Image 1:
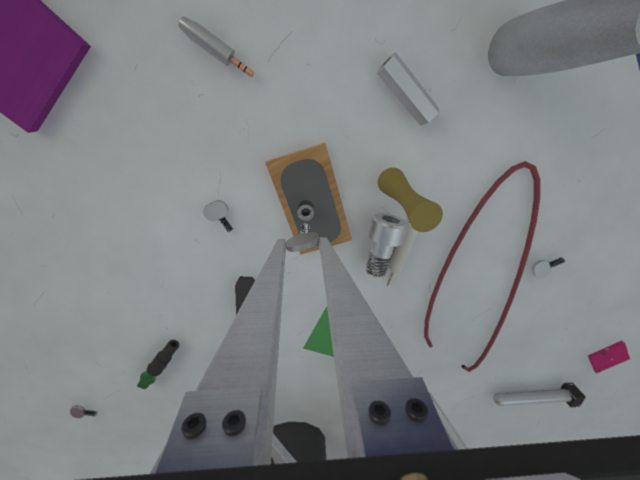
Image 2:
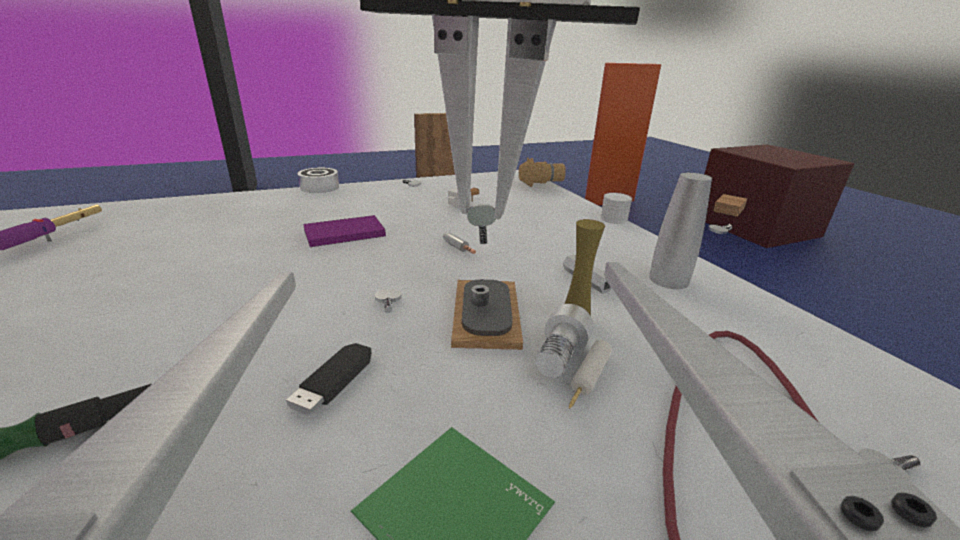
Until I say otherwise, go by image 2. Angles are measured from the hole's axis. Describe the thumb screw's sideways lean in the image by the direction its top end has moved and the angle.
Left, 5.3°

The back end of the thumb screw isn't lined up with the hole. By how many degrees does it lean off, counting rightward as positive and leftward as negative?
-5.3°

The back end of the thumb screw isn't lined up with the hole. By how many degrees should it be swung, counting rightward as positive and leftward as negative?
+5.3°

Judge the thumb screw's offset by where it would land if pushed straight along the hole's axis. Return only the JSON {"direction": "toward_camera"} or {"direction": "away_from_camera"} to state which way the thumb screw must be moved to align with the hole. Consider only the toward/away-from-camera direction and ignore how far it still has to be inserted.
{"direction": "toward_camera"}

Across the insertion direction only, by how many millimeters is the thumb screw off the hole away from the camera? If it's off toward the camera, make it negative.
+3.3 mm
